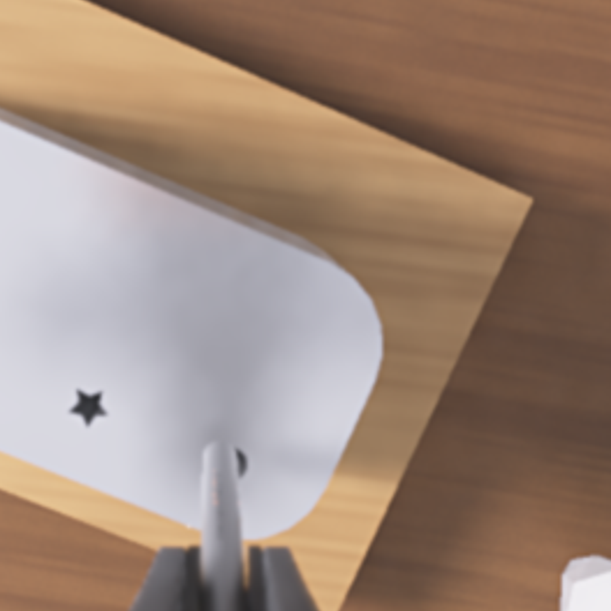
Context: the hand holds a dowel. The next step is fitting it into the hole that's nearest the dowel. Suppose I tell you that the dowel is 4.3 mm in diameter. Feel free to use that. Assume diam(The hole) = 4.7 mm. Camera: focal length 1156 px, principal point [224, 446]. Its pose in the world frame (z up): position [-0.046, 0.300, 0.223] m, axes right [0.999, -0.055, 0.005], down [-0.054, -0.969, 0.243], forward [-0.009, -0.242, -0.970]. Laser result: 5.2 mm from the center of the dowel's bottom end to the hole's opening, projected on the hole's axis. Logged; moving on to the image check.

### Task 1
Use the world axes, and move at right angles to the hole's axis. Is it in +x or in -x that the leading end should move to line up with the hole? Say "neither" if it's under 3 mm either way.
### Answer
neither

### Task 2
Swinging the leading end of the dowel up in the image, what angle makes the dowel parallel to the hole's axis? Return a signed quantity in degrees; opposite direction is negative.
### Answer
-1

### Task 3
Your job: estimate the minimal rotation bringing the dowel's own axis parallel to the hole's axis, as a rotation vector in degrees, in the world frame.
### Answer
[-1, 0, 0]

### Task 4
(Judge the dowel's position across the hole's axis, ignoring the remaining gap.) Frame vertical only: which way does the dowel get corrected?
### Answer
Toward the bottom

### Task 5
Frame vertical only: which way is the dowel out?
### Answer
Toward the top

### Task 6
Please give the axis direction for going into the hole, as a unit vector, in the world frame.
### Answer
[0.00, 0.00, -1.00]
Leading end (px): [220, 456]
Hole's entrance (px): [230, 464]
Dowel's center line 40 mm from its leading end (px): [223, 568]
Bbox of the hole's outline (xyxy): [213, 447, 248, 481]
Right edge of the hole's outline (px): [248, 464]
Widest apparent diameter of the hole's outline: 35 px
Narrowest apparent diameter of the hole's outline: 33 px
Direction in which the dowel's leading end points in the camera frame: [-0.01, -0.26, 0.97]
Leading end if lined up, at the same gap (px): [230, 474]
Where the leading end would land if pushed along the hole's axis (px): [220, 447]
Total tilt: 1°
